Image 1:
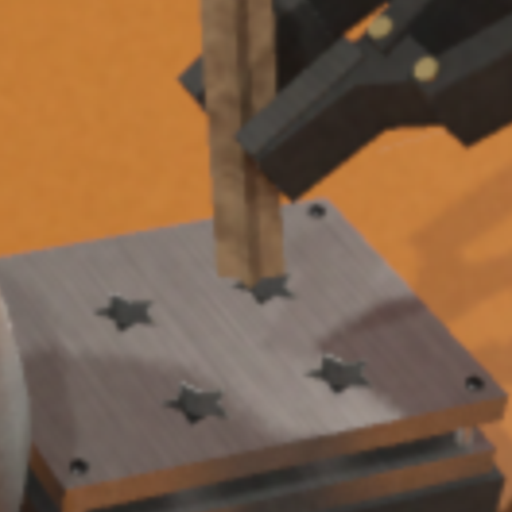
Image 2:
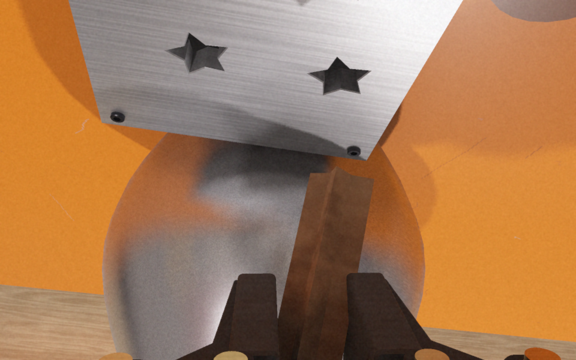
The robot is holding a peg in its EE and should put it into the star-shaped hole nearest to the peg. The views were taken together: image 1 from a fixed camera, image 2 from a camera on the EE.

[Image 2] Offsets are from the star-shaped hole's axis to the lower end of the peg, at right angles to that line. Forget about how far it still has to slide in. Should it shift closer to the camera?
No

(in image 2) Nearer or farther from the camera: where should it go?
farther

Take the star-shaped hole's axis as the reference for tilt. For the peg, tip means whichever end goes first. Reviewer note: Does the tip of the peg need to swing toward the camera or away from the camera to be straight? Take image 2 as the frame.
The tip needs to swing 6° away from the camera.

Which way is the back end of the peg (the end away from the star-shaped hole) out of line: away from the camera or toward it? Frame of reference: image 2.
Away from the camera

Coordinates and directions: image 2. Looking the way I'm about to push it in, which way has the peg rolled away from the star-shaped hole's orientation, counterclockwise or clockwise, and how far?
Counterclockwise, 7°.

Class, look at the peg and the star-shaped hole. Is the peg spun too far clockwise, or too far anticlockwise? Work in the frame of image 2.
anticlockwise

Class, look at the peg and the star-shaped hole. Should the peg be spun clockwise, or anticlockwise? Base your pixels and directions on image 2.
clockwise

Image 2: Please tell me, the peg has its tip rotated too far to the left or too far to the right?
Too far to the right.

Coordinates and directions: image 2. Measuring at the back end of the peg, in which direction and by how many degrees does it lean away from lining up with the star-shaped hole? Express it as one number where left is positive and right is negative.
+9°

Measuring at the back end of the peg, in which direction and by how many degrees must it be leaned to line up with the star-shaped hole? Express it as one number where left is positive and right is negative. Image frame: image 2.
-9°

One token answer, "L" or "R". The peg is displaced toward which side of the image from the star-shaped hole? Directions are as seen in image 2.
R

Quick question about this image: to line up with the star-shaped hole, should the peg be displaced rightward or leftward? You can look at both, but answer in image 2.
It should be displaced leftward.
